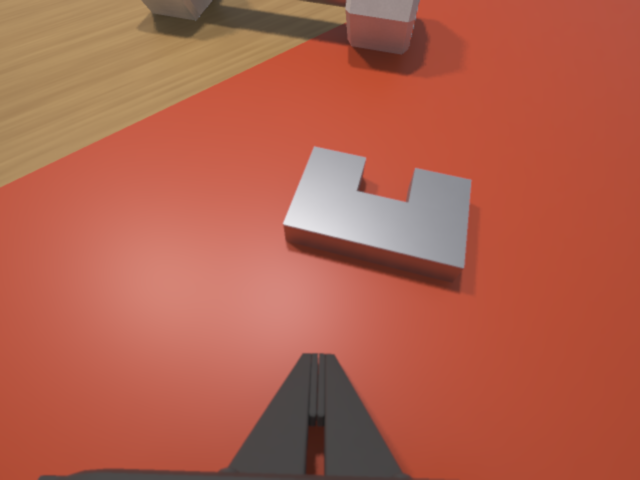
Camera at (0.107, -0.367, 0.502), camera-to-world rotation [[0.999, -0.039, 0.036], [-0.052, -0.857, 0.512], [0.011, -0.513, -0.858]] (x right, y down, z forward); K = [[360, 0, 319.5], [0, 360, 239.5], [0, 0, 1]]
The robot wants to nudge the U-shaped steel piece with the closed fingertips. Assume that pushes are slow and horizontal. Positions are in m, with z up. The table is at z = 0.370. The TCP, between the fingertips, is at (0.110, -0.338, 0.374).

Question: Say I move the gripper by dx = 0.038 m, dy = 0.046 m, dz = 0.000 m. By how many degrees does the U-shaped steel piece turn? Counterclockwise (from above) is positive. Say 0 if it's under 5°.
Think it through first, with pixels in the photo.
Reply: The push goes from (318, 357) to (404, 240).
In the photo, it goes mostly up.
The center of mass is at (377, 213).
The push's line passes right of the center of mass.
Pushing up, right of the center of mass, turns it counterclockwise.
Answer: 18

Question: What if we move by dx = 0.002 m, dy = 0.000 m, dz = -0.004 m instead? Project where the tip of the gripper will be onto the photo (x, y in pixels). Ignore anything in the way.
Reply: (324, 360)

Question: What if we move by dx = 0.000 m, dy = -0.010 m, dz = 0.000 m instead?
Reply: (320, 389)
